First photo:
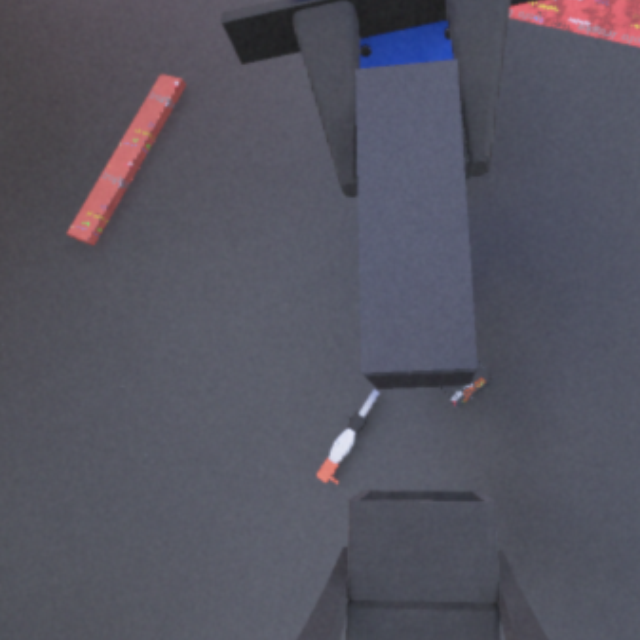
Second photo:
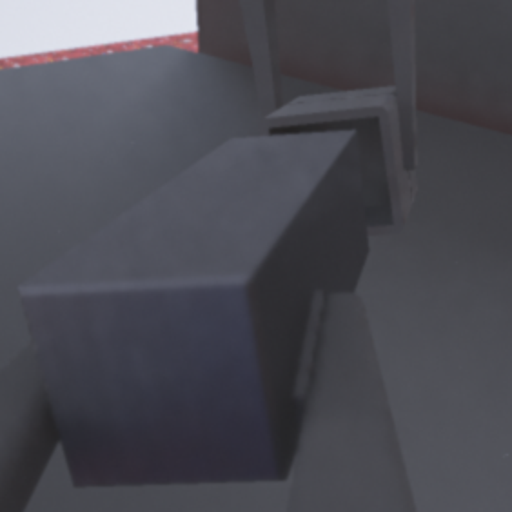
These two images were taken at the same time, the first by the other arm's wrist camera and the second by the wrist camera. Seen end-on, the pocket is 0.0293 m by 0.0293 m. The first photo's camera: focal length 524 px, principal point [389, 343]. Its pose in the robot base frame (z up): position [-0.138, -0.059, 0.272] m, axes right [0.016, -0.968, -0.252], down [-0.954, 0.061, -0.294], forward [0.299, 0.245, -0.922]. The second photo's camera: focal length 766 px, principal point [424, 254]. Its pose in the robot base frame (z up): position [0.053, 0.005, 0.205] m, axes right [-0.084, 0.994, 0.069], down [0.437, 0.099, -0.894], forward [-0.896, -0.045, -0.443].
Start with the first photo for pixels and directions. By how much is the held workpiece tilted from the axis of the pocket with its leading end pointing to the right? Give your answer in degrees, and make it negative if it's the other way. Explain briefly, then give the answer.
Leading end at [421, 381]
50 mm back along its center line: [413, 208]
If it were straight, that would be at [419, 207]
The difference has a component of 5.9 px to the left
At about 3.5 px/mm, that's 5.9 / 3.5 = 1.7 mm
Its back end leans asin(1.7 / 50) = 2° that way, so its leading end points to the right
Final answer: 2

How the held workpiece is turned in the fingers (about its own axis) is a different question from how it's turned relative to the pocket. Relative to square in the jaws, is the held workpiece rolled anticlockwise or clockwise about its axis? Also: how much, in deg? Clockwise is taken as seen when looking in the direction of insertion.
Anticlockwise, 5°

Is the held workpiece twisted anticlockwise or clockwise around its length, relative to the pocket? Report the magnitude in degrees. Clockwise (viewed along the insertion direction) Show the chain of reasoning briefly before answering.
Across its leading end, its midline runs from [372, 383] to [471, 379]
Matched to the pocket, that would run from [371, 383] to [471, 379]
So it's rolled about 2° clockwise
Final answer: Clockwise, 2°

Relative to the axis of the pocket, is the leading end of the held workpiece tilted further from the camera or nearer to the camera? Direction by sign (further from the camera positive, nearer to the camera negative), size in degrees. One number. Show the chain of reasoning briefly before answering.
Leading end at [421, 381]
50 mm back along its center line: [413, 208]
If it were straight, that would be at [419, 207]
The difference has a component of 0.5 px further from the camera
At about 1.58 px/mm, that's 0.5 / 1.58 = 0.3 mm
Its back end leans asin(0.3 / 50) = 0° that way
Final answer: 0

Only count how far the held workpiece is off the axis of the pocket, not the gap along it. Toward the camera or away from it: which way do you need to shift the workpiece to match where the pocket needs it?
Away

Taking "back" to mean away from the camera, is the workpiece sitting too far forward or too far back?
too far forward
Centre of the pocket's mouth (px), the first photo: [421, 495]
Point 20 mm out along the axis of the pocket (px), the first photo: [420, 418]
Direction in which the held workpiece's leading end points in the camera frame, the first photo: [0.03, 0.98, -0.21]
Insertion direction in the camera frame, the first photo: [0.00, 0.98, -0.20]
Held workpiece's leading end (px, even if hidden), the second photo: [302, 194]
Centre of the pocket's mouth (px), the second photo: [332, 177]
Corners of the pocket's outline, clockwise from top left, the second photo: [268, 127], [378, 116], [393, 224], [288, 234]
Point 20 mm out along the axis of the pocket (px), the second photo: [315, 197]
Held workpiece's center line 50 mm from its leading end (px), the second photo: [240, 277]
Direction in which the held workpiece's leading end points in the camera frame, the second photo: [0.06, -0.35, 0.94]
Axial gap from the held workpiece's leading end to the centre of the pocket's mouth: 29.6 mm
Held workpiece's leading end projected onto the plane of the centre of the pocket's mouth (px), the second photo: [329, 164]
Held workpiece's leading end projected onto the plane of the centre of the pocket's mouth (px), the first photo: [422, 496]
